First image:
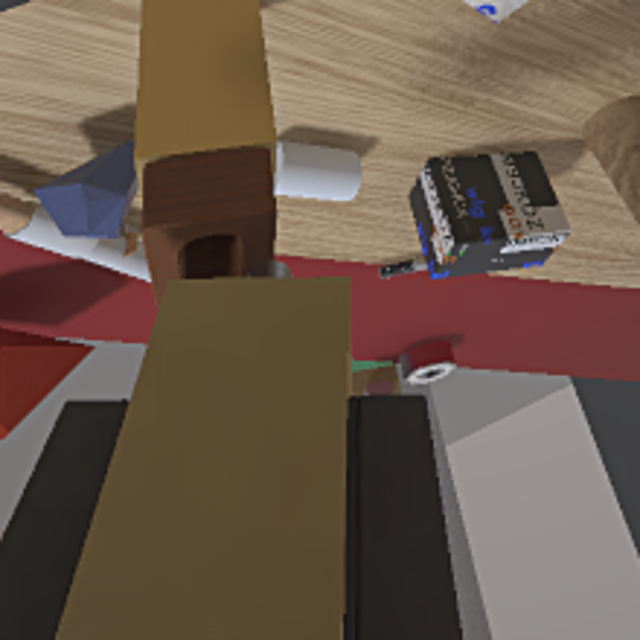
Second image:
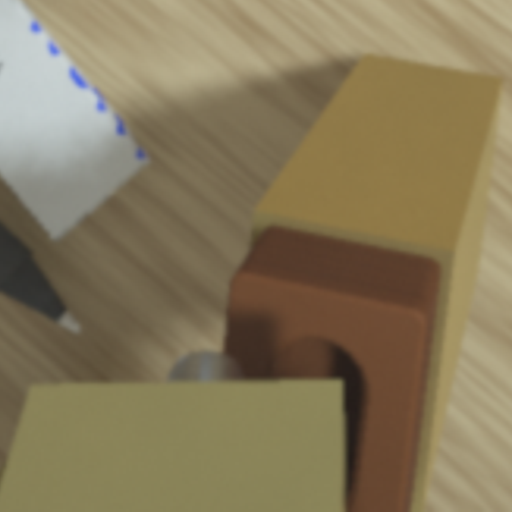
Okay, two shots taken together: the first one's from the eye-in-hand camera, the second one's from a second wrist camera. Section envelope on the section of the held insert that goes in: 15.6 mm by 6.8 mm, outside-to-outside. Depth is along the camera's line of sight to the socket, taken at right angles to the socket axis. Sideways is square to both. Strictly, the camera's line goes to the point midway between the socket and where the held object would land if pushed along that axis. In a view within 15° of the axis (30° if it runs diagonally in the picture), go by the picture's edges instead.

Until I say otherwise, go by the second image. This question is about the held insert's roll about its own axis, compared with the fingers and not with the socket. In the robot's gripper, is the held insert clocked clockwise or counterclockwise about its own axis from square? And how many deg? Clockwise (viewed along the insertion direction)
0 degrees
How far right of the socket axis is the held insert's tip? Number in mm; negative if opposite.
-9
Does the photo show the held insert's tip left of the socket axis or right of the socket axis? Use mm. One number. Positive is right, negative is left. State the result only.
-9
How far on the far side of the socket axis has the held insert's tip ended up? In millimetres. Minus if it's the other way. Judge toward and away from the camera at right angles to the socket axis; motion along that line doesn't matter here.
0
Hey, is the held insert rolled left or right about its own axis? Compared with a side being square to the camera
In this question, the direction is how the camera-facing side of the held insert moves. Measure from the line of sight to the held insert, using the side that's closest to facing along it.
Left
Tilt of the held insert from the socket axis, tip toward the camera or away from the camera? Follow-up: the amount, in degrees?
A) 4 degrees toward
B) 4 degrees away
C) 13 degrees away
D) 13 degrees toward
D
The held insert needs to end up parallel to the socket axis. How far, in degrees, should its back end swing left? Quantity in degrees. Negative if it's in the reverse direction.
18
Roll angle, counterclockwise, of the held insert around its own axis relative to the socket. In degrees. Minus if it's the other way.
5
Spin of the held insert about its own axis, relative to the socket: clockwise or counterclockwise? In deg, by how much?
Counterclockwise, 5 degrees
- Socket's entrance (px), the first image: (213, 264)
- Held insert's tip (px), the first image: (272, 294)
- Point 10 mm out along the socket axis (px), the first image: (216, 334)
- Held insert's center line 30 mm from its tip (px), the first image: (239, 525)
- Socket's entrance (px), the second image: (310, 432)
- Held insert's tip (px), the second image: (209, 409)
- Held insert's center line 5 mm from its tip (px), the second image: (202, 460)
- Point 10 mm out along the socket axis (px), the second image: (280, 505)
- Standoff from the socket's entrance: 5 mm
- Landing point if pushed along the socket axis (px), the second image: (226, 379)
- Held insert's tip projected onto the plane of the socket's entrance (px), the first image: (269, 264)
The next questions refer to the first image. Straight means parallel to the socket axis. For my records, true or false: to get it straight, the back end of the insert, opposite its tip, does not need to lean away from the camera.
False
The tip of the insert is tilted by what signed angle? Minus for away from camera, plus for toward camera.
-18°
